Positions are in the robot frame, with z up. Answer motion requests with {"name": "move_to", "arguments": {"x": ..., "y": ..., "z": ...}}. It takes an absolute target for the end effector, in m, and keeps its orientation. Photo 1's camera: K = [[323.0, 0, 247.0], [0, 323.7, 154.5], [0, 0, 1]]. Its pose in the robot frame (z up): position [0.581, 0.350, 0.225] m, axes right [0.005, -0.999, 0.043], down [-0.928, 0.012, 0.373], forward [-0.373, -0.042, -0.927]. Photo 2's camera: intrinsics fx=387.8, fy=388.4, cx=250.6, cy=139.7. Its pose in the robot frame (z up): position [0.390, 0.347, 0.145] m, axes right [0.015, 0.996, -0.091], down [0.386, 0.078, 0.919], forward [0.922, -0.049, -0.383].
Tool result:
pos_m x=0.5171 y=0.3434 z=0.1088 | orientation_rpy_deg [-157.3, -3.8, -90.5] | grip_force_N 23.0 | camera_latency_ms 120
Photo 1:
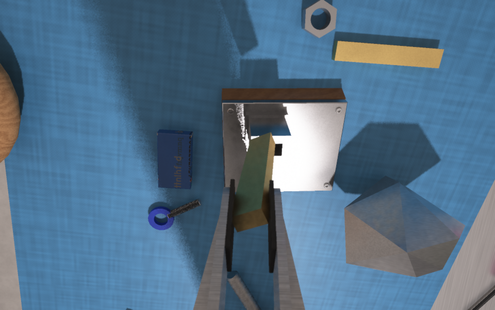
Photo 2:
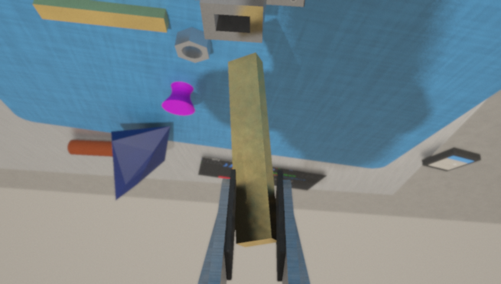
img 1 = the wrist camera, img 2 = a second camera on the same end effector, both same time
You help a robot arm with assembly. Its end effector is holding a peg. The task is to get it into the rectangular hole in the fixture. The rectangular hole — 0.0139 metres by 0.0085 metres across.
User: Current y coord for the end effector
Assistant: 0.3434

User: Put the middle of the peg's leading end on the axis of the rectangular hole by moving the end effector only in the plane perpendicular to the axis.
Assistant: {"name": "move_to", "arguments": {"x": 0.5064, "y": 0.3375, "z": 0.1073}}

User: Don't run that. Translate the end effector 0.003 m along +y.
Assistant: {"name": "move_to", "arguments": {"x": 0.5171, "y": 0.3464, "z": 0.1088}}

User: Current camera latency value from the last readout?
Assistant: 120 ms
